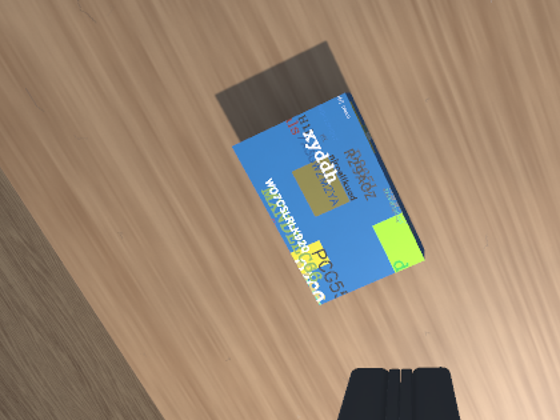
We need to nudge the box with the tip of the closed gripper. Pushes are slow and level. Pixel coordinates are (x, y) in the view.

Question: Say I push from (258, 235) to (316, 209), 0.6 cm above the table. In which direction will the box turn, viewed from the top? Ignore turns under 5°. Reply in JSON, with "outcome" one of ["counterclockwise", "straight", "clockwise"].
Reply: {"outcome": "straight"}
